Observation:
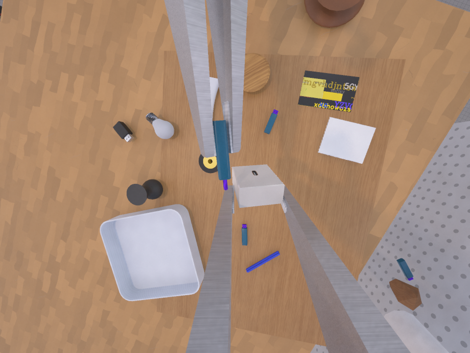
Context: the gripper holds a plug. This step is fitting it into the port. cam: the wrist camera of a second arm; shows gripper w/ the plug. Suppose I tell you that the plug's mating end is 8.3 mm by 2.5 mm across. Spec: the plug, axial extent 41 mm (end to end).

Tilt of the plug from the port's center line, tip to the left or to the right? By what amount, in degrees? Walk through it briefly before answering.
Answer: Tip at (225, 187)
30 mm back along its center line: (220, 140)
If it were straight, that would be at (223, 141)
The difference has a component of 3.4 px to the left
At about 1.74 px/mm, that's 3.4 / 1.74 = 2.0 mm
Its back end leans asin(2.0 / 30) = 4° that way, so its tip points to the right
Answer: 4° right
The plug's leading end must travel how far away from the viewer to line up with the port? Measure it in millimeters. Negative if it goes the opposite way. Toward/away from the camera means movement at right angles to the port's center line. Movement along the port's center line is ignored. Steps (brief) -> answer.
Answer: Tip at (225, 187), port at (254, 173)
Gap along the axis ≈ 2.8 mm
Pushed straight in, it lands at (225, 191)
Its miss has a component of 18.6 px toward the viewer
Scale that way ≈ 0.64 px/mm
Offset = 18.6 / 0.64 = 29.1 mm
Answer: 29.1
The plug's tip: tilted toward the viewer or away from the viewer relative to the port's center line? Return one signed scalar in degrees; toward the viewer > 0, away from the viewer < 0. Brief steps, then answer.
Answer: Tip at (225, 187)
30 mm back along its center line: (220, 140)
If it were straight, that would be at (223, 141)
The difference has a component of 2.0 px away from the viewer
At about 0.46 px/mm, that's 2.0 / 0.46 = 4.3 mm
Its back end leans asin(4.3 / 30) = 8° that way, so its tip points toward the viewer
Answer: 8
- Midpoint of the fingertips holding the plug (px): (221, 154)
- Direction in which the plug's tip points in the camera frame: [0.07, 0.95, 0.29]
